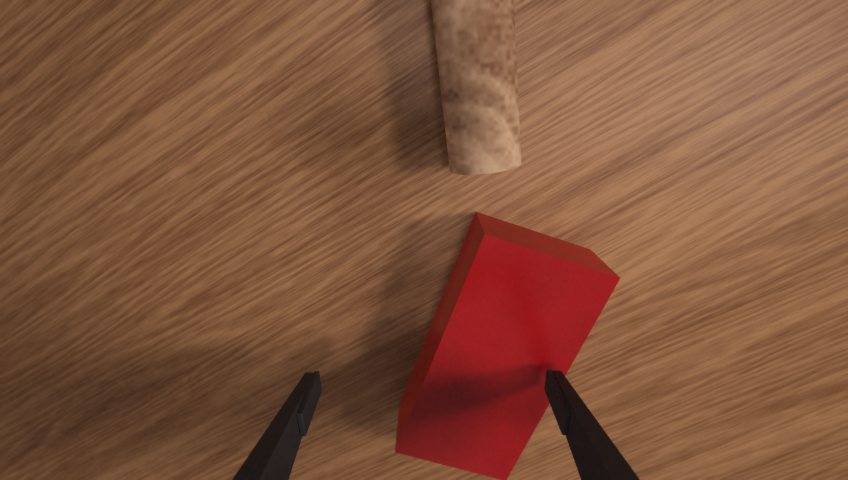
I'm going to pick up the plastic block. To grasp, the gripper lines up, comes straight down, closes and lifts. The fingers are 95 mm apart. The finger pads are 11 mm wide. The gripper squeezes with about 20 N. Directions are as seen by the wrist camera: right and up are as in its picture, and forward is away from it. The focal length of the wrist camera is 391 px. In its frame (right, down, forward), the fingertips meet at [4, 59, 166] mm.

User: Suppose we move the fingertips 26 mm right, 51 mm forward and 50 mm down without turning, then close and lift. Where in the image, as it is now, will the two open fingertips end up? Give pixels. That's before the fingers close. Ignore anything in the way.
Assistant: [391, 436] and [562, 436]

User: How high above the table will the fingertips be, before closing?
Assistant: 5 mm

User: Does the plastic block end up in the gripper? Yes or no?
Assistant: No

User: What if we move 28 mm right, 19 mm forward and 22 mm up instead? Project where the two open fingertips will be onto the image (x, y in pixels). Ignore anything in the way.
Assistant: [390, 320] and [592, 318]

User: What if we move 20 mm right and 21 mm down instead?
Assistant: [368, 430] and [593, 429]

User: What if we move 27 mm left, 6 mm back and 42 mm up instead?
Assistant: [250, 283] and [482, 280]

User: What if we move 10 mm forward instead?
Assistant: [326, 372] and [538, 371]

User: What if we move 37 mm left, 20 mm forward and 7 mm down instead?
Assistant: [254, 380] and [453, 379]
